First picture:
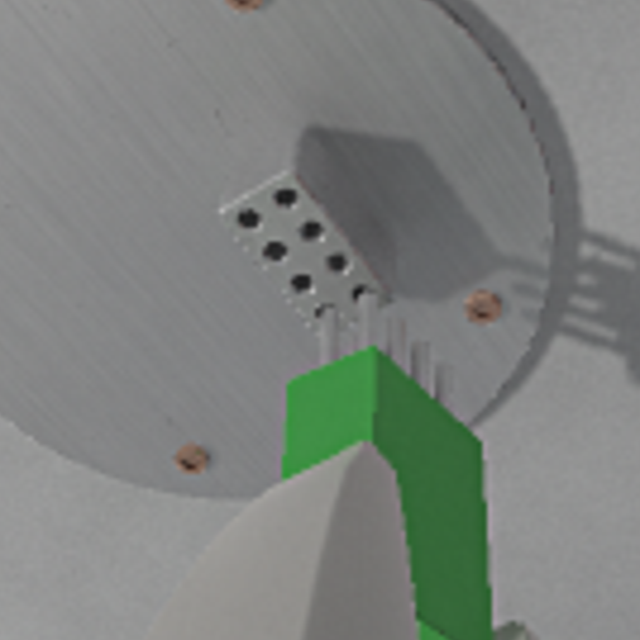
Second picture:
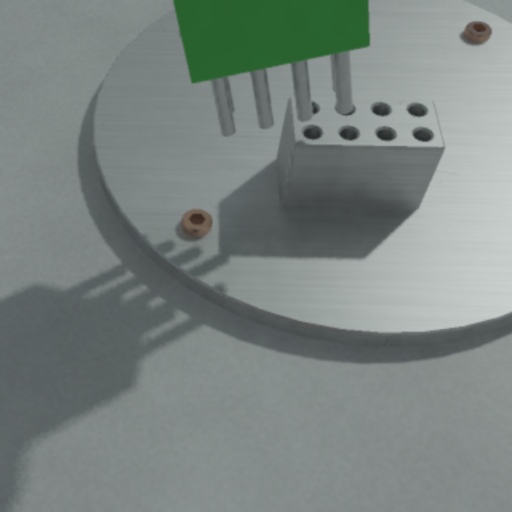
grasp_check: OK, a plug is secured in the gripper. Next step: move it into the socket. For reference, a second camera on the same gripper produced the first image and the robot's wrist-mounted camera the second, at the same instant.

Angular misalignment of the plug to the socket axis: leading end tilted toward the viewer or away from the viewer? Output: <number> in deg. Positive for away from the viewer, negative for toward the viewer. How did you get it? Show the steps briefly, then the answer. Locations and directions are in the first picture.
If it were straight, the plug would be seen about 35° from end-on
It's seen about 51° from end-on
Its back end leans 51 - 35 = 16° away from the viewer, so its leading end points toward the viewer
Answer: -16
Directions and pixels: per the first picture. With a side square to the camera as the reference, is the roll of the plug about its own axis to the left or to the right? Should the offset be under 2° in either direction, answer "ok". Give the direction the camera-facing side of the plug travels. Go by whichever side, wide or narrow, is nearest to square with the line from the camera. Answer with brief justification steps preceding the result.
Across its leading end, its midline runs from [363, 351] to [413, 330]
Square to the camera, that would run from [358, 341] to [418, 341]
So it's rolled about 34° to the left
Answer: left
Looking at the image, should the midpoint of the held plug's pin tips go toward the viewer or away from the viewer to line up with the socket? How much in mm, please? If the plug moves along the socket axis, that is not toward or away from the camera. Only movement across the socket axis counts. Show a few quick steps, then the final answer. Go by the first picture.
The first picture: leading end at [388, 341], socket at [307, 258]
The second picture: leading end at [284, 110], socket at [365, 120]
Let g be the gap along the axis, d the offset away from the first picture's camera, and s the offset to the right in the first picture
s ≈ 10.3 mm
In the first picture it looks 7.8 mm out along the axis: 0.53 g + 0.85 d - 0.05 s = 7.8
In the second picture it looks -1.0 mm out along the axis: 0.78 g + 0.24 d - 0.58 s = -1.0
Solving: g = 4.2 mm, d = 7.2 mm
Answer: toward, 7.2 mm
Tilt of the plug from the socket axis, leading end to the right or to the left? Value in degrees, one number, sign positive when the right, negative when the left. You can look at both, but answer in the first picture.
-4
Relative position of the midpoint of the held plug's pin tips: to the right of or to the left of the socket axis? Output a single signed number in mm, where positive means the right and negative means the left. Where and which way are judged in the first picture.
10.3
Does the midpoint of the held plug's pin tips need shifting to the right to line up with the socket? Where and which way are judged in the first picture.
no
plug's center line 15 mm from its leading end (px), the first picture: [387, 450]
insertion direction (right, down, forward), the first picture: [0.05, -0.51, 0.86]
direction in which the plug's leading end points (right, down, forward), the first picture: [0.01, -0.74, 0.68]
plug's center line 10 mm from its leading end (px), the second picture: [275, 41]
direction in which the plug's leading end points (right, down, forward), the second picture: [0.26, 0.63, 0.73]
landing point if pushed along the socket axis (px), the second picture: [279, 134]
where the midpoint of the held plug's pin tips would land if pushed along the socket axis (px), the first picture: [389, 321]
